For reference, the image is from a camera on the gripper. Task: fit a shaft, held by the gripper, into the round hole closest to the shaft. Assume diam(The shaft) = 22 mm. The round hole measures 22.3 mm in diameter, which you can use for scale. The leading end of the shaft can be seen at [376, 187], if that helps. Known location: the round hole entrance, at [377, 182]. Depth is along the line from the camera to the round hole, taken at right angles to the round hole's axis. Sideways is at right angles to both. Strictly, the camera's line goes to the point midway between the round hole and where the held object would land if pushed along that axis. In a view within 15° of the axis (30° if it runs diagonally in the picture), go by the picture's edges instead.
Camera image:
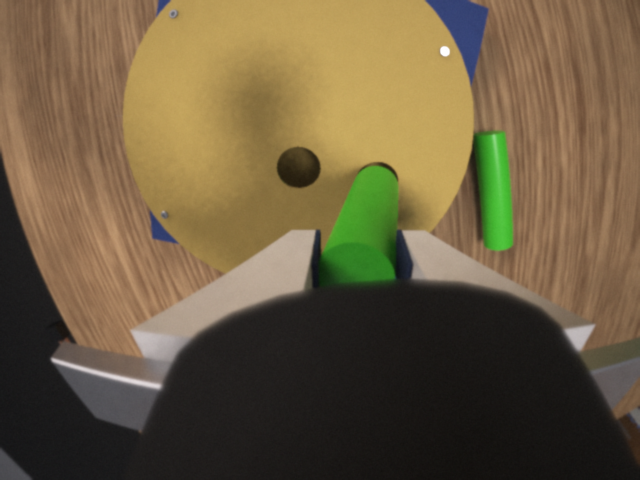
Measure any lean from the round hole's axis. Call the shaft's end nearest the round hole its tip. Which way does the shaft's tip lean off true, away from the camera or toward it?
Away
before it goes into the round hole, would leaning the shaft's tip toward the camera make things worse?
no
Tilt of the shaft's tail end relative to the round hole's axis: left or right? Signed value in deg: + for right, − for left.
-9
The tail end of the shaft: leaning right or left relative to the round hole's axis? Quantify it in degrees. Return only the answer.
9 degrees left
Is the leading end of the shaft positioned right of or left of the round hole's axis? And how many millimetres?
1.3 mm left
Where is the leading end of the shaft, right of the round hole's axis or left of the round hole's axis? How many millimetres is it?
1.3 mm left
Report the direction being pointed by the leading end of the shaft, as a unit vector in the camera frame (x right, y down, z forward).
[0.20, -0.47, 0.86]
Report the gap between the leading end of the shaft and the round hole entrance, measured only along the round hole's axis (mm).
7.4
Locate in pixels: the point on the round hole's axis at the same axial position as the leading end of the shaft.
[378, 187]
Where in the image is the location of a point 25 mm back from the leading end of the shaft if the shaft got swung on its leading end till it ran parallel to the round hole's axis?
[382, 207]
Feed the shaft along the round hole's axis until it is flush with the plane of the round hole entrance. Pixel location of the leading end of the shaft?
[374, 182]
